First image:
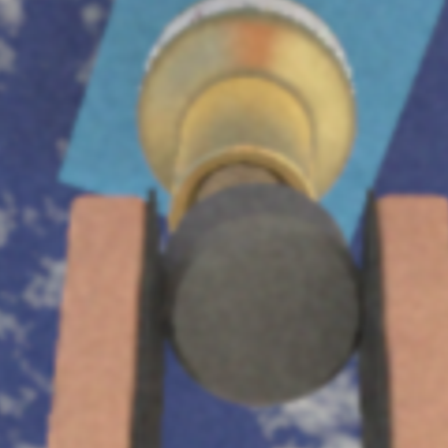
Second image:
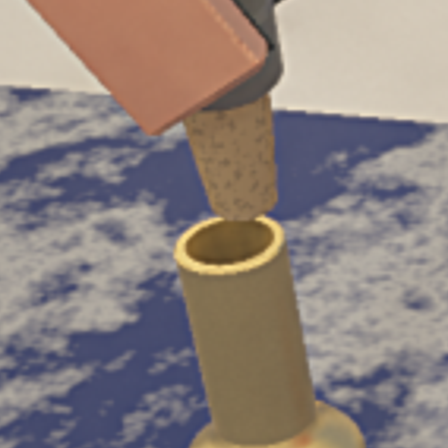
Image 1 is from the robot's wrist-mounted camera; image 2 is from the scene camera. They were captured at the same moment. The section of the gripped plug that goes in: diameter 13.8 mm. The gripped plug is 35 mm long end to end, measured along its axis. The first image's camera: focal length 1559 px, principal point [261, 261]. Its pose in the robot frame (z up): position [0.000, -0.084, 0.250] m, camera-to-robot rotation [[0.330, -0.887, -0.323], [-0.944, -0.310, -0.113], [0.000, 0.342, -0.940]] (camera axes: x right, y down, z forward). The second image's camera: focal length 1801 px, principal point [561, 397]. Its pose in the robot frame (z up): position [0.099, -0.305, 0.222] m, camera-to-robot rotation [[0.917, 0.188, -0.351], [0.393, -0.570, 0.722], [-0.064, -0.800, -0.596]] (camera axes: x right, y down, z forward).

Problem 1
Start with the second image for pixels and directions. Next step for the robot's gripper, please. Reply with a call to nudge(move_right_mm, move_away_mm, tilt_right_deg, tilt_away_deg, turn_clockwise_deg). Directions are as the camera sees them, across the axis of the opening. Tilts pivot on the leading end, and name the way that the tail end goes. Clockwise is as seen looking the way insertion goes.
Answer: nudge(-3.5, 0.9, 0, 5, 0)
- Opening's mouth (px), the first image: [243, 219]
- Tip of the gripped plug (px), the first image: [241, 209]
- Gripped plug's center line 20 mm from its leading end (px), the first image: [254, 264]
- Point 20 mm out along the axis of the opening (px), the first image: [241, 277]
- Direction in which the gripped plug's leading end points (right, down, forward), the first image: [-0.08, -0.32, 0.95]
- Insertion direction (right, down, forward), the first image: [0.00, -0.34, 0.94]
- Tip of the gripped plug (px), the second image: [244, 201]
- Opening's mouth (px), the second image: [229, 241]
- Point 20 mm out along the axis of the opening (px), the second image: [207, 131]
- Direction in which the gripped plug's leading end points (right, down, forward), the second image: [0.04, 0.75, 0.66]
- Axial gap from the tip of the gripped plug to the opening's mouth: 7.2 mm
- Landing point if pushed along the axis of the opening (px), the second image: [251, 240]
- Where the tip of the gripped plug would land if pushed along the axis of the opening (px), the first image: [241, 190]
